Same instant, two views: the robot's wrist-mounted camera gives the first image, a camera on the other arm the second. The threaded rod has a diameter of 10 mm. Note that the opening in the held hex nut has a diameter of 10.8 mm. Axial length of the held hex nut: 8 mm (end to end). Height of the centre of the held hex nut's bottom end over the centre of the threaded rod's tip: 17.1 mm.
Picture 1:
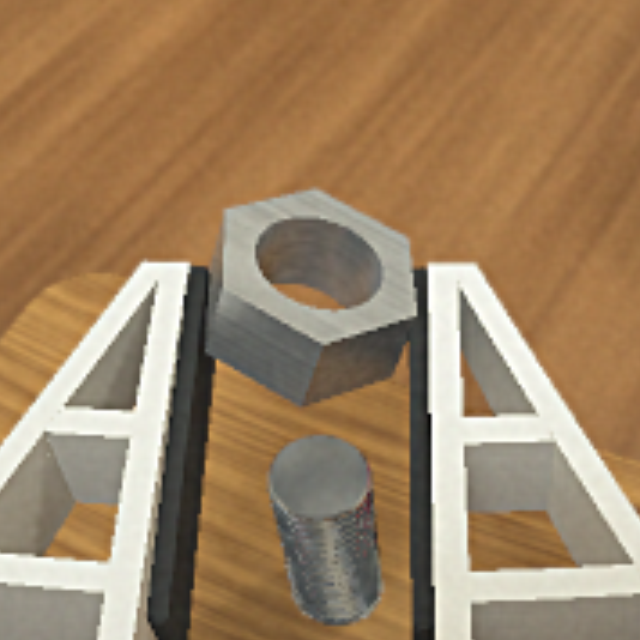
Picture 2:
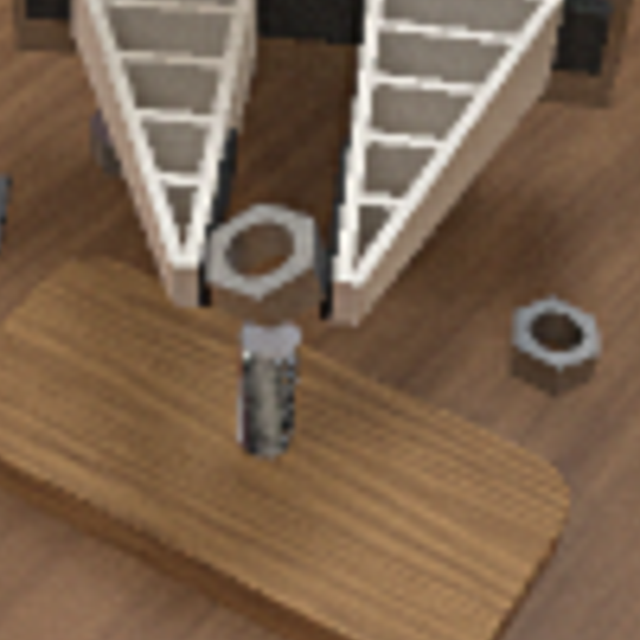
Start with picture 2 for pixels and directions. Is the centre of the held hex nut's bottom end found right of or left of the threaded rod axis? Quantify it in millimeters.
right, 0.4 mm

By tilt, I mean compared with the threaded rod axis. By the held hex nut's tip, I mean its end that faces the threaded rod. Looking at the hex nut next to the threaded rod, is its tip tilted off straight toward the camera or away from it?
Its tip is tilted off away from the camera.

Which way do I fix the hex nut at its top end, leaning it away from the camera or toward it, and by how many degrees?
Away from the camera, 6.6°

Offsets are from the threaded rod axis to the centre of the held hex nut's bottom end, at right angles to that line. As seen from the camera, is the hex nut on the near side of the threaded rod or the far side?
near

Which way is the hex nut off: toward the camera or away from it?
Toward the camera, 5.3 mm.

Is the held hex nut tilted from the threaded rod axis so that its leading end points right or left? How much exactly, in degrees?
right, 16.9 degrees
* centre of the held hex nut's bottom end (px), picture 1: [297, 328]
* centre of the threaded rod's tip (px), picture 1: [319, 475]
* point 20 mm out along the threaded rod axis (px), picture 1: [301, 359]
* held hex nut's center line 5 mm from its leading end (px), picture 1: [310, 290]
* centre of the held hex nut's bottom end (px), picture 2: [274, 284]
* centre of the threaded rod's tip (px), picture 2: [269, 335]
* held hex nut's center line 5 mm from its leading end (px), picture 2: [266, 263]
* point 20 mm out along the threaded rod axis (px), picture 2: [273, 246]
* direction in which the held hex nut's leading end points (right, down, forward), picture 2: [0.31, 0.46, 0.83]
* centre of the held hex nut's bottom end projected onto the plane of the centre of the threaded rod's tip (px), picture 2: [271, 359]
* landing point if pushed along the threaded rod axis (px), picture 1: [311, 428]

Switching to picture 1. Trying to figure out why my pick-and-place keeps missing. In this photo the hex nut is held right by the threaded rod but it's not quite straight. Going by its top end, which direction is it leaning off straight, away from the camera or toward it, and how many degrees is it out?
Away from the camera, 5.2°
